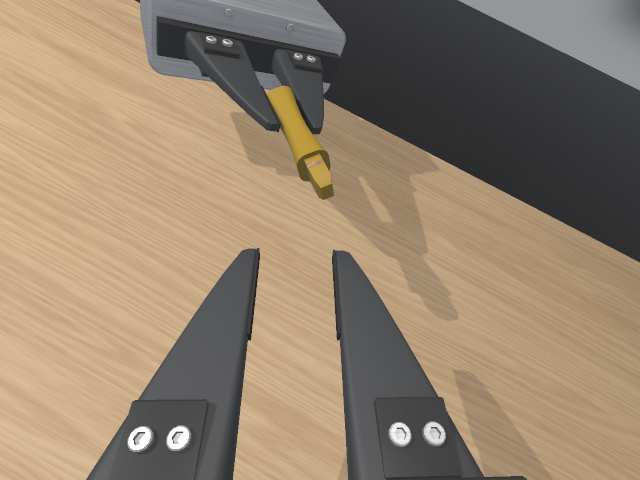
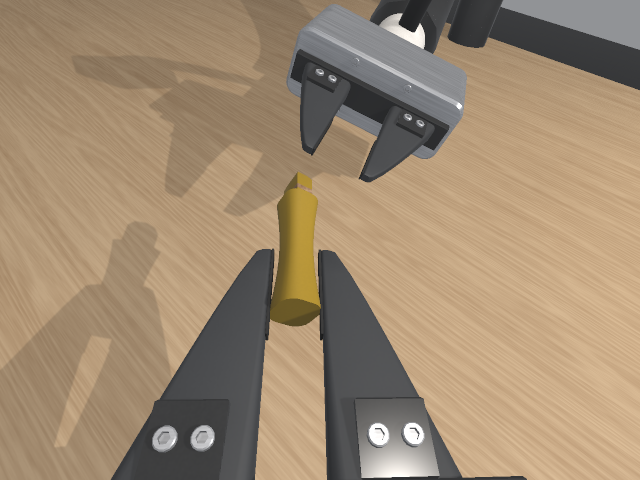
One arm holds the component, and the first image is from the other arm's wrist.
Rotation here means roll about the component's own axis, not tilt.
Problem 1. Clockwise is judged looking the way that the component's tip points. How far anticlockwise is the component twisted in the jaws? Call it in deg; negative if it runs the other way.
-29
